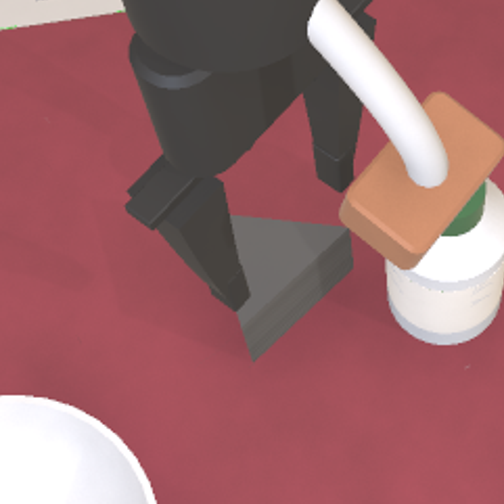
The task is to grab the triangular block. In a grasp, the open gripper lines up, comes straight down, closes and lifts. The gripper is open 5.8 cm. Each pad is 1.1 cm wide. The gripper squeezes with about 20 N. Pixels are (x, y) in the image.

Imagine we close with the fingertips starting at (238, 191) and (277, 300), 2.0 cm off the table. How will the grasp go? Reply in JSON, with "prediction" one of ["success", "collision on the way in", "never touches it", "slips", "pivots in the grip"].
{"prediction": "collision on the way in"}
